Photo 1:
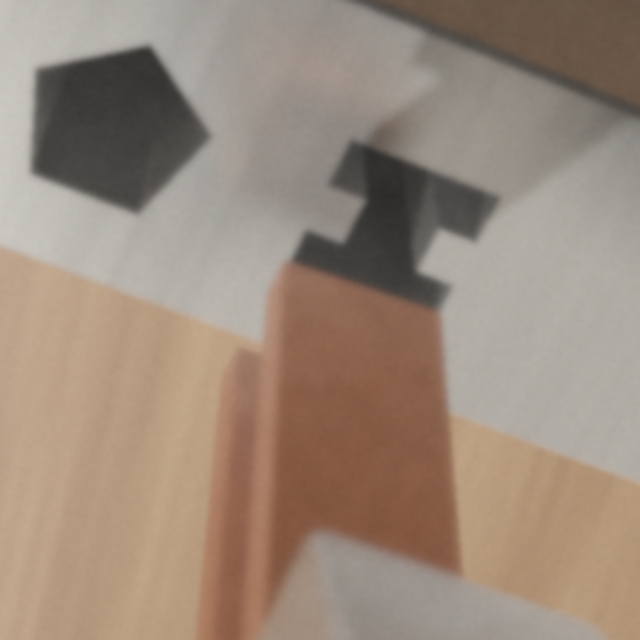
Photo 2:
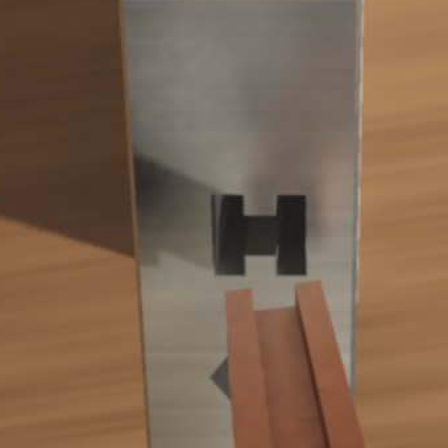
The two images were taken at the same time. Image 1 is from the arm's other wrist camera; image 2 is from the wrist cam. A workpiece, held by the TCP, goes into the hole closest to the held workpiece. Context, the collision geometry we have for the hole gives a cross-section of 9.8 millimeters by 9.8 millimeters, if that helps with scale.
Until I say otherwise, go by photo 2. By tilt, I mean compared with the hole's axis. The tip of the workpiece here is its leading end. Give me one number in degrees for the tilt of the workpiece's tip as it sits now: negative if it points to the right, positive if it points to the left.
+9°

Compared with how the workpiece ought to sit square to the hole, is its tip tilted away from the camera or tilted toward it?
Away from the camera

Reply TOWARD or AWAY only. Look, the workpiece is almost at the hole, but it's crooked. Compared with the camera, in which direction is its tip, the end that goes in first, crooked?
AWAY

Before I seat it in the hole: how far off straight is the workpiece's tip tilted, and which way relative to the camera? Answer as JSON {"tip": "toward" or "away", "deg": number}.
{"tip": "away", "deg": 4}

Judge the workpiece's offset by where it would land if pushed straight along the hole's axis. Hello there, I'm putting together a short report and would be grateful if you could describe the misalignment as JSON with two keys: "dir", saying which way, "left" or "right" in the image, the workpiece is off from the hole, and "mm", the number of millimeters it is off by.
{"dir": "right", "mm": 2.5}

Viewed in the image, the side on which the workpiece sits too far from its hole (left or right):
Right

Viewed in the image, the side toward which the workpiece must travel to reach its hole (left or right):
Left

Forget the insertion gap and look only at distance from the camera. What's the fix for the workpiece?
Move it toward the camera.

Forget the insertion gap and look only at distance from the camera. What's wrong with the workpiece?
Too far from the camera.

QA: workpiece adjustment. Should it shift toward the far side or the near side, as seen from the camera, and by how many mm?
Near side, 3.1 mm
